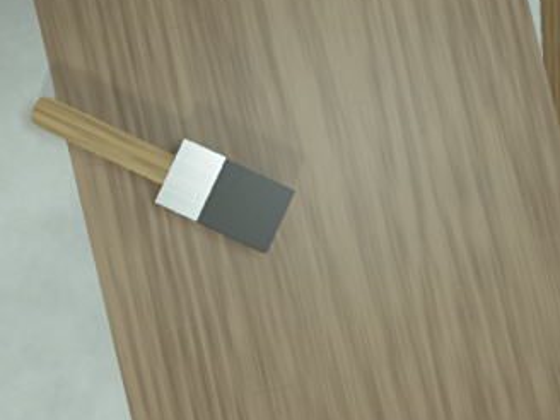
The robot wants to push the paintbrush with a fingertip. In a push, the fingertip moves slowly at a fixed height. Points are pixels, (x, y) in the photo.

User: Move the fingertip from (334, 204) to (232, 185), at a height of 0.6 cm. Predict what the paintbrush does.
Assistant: It slides along with almost no turn.
